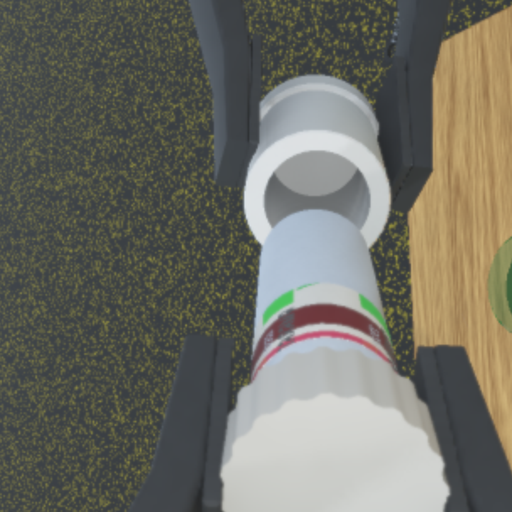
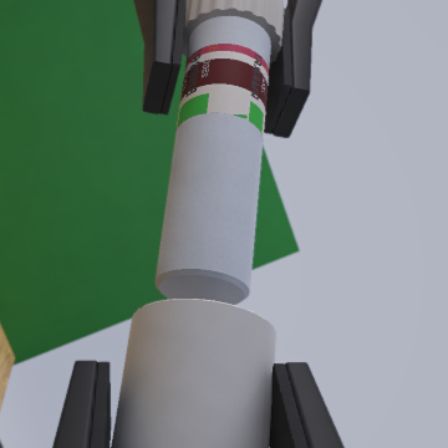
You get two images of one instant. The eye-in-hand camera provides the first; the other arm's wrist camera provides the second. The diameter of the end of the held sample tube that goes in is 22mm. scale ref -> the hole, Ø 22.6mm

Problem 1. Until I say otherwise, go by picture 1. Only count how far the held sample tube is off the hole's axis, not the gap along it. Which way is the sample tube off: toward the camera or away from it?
Away from the camera, 8.4 mm.

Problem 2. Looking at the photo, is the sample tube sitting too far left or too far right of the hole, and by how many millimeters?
Too far left, 0.9 mm

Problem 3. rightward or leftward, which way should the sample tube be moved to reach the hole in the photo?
rightward

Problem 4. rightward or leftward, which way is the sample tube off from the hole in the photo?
leftward

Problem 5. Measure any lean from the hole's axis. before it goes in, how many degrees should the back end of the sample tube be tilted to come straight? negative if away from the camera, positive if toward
-3°

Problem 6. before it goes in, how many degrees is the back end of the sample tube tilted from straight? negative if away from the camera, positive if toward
+3°
